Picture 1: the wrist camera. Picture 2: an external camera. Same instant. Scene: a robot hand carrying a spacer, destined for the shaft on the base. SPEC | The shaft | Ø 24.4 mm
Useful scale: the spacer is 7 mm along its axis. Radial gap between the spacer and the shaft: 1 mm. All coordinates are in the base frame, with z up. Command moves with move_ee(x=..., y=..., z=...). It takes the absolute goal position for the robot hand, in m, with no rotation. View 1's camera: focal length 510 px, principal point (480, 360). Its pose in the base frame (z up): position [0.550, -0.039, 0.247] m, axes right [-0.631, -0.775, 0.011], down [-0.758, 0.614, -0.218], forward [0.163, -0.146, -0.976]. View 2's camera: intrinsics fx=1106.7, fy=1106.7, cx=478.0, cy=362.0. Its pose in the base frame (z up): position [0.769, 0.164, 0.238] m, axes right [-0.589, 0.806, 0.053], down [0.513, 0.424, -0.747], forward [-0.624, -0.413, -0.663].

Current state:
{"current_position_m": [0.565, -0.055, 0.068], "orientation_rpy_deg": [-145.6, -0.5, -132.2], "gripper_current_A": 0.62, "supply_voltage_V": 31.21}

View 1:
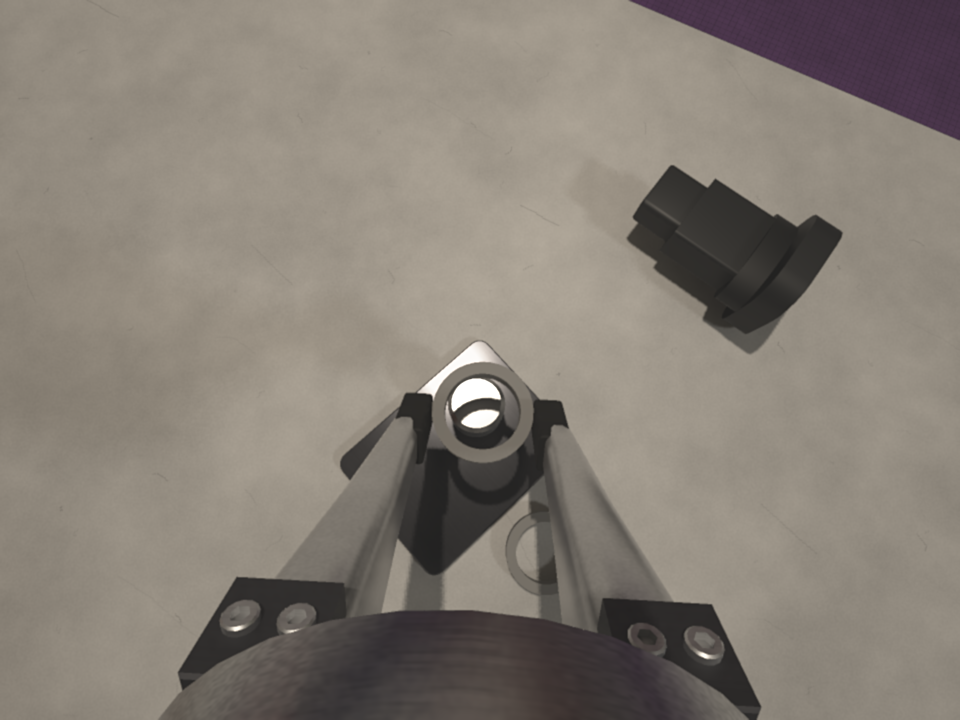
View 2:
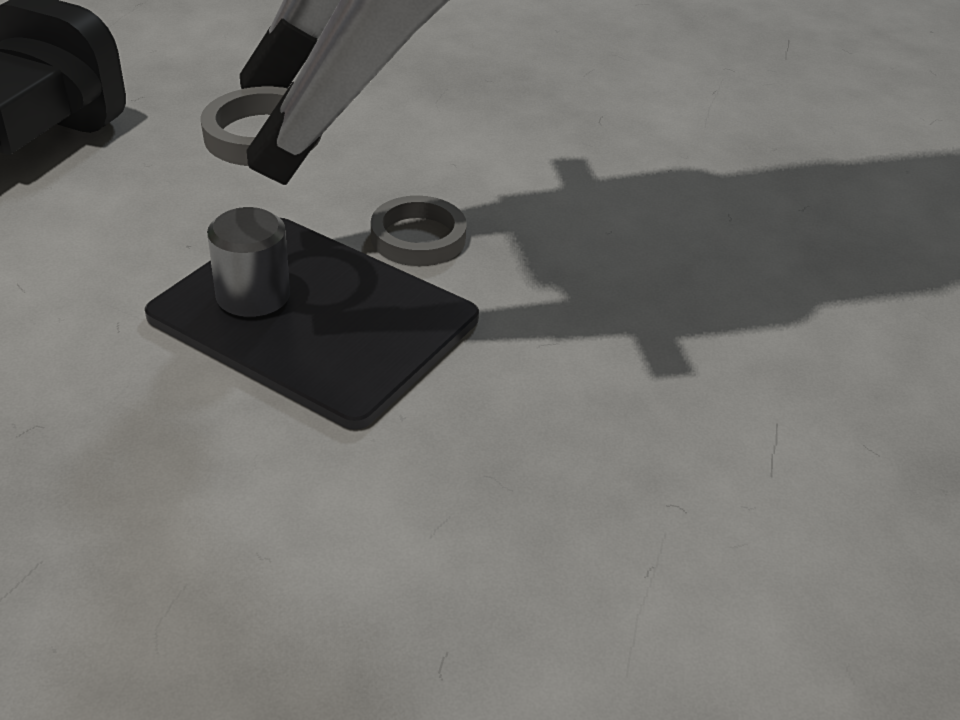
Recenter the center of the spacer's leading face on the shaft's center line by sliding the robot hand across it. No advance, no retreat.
move_ee(x=0.572, y=-0.059, z=0.068)
